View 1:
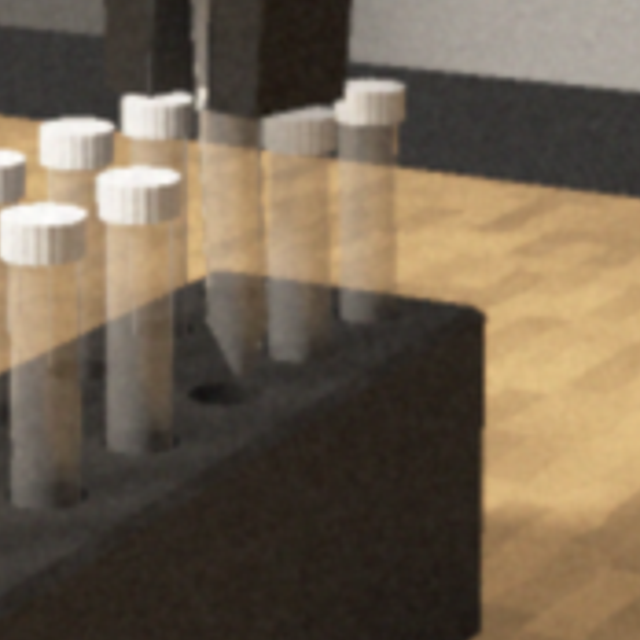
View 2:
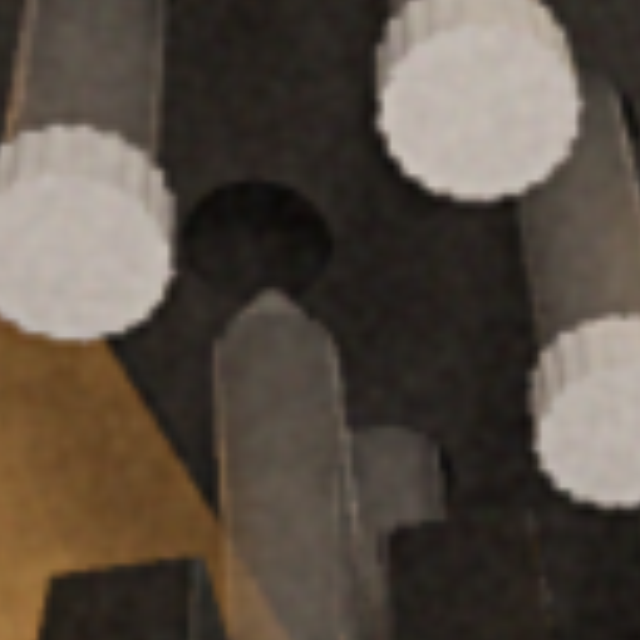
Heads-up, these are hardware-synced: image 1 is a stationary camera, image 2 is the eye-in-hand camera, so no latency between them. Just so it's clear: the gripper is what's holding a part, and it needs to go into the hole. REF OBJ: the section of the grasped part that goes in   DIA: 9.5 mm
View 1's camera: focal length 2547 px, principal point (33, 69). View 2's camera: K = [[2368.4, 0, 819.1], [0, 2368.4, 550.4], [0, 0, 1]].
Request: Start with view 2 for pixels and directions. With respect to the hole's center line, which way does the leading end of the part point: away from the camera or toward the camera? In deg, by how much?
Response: Away, 1 deg
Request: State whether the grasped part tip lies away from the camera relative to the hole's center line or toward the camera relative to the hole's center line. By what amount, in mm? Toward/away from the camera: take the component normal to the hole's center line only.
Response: Away, 4.1 mm
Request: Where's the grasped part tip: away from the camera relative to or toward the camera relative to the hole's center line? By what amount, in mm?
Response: Away, 4.1 mm
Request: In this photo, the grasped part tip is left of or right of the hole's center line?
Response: Right
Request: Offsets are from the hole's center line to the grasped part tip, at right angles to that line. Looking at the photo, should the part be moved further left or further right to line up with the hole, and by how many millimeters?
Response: Further left, 1.0 mm
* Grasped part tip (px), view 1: (241, 374)
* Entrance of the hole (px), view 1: (224, 394)
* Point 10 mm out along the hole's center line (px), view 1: (224, 332)
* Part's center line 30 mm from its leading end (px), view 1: (232, 187)
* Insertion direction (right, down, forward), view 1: [0.02, 0.98, 0.18]
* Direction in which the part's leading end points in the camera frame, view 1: [0.06, 0.99, 0.16]
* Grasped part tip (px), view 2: (269, 302)
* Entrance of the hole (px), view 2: (257, 243)
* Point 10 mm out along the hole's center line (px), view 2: (257, 313)
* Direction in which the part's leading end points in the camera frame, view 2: [-0.23, -0.62, 0.75]
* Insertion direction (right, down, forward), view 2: [-0.18, -0.64, 0.75]
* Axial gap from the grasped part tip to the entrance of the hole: 2.3 mm
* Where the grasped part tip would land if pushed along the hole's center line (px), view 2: (269, 286)
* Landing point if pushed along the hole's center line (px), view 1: (241, 387)
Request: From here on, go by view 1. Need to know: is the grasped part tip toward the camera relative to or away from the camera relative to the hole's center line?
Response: Away
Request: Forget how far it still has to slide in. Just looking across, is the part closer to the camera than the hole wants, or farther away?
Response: farther away
